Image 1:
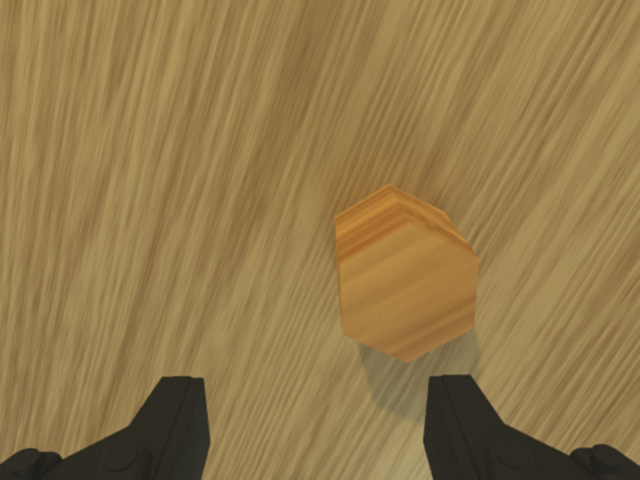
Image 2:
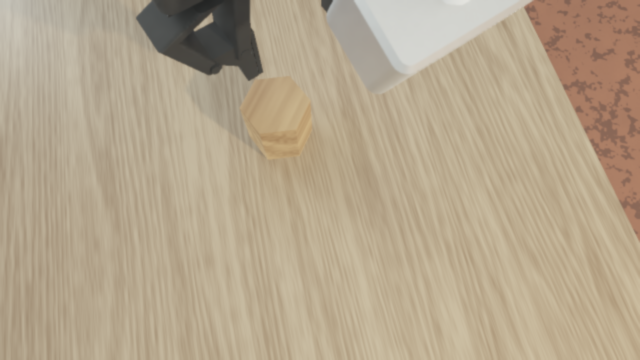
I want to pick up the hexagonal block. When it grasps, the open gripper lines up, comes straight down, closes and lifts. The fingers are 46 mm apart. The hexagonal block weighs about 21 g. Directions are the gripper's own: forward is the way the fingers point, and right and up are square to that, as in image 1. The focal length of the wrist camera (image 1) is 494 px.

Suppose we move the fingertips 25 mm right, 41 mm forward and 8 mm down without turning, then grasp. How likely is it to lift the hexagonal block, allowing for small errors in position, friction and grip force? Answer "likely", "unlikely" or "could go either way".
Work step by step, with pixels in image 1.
Open fingertips: (321, 335) and (477, 335)
Their height above the table: 18 mm
Way in: clear.
The fingers overlap it by 17 mm from their tips.
They meet a corner or a slope.
That's too steep for friction to hold.
Answer: unlikely

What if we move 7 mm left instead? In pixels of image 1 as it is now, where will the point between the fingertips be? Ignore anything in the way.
(281, 409)
